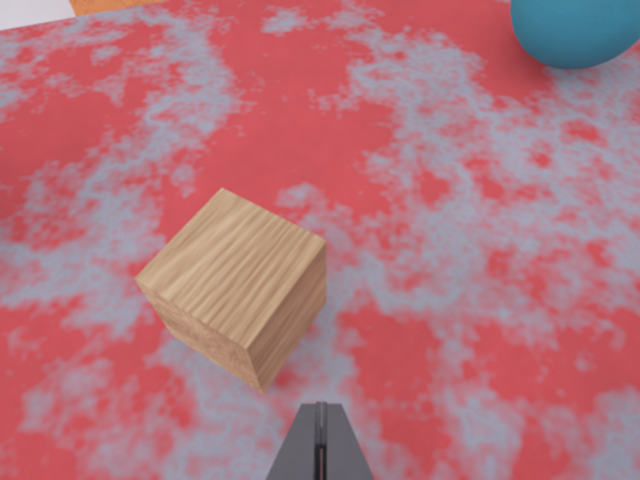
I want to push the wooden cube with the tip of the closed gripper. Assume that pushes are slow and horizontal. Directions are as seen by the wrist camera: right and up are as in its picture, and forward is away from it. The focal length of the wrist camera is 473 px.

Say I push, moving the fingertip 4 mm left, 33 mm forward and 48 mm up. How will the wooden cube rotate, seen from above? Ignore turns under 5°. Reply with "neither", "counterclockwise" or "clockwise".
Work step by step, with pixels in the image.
The push goes from (321, 420) to (309, 263).
In the image, it goes mostly up.
The center of mass is at (242, 291).
The push's line passes right of the center of mass.
Pushing up, right of the center of mass, turns it counterclockwise.
Answer: counterclockwise
